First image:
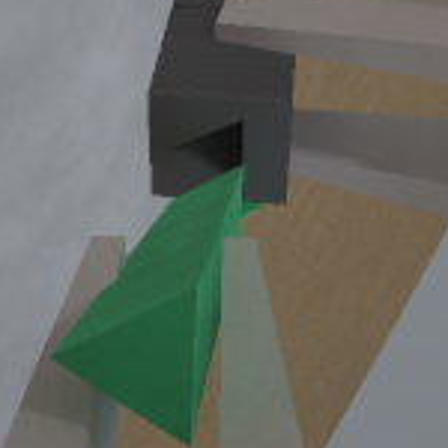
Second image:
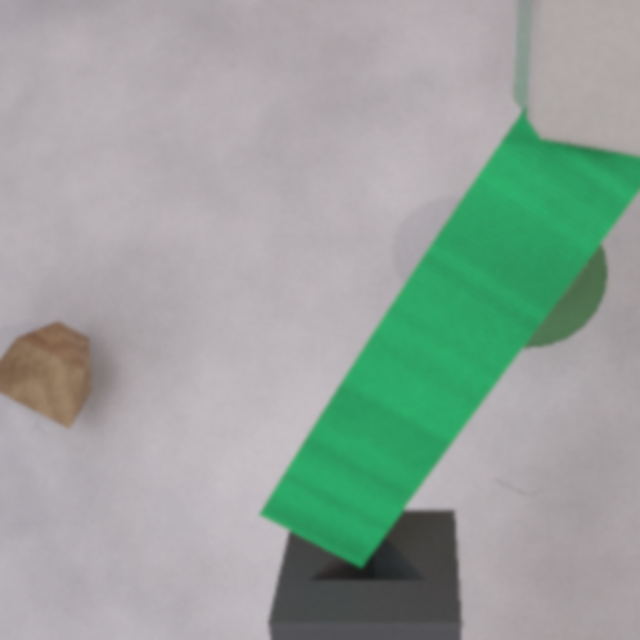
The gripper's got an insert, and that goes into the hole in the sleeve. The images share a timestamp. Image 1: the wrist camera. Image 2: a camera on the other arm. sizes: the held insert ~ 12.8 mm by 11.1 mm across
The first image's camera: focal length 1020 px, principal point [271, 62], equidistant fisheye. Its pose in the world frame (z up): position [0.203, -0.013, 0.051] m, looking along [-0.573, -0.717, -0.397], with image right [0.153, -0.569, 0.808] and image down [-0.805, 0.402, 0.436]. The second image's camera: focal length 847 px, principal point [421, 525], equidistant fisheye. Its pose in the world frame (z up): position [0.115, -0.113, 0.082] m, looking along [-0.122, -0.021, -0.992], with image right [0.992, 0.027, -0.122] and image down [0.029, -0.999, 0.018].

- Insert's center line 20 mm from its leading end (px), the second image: [408, 382]
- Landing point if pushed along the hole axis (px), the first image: [221, 180]

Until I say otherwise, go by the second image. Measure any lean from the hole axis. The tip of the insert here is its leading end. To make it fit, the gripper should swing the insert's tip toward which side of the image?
Right

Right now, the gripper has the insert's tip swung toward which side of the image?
Left
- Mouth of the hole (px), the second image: [369, 560]
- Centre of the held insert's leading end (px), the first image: [218, 202]
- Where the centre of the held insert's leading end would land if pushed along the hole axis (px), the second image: [317, 562]
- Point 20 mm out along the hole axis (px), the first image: [206, 235]
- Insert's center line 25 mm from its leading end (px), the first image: [206, 229]
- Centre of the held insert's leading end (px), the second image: [314, 522]

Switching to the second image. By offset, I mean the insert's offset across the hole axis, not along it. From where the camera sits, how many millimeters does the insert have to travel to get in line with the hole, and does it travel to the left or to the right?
6 mm, to the right

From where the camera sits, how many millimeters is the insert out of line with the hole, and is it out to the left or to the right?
6 mm, to the left
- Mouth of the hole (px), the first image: [219, 151]
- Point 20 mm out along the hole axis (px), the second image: [363, 402]

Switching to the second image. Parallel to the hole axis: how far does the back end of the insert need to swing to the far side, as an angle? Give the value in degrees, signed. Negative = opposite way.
5

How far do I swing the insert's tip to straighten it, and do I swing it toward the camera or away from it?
5°, toward the camera
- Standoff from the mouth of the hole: 6 mm
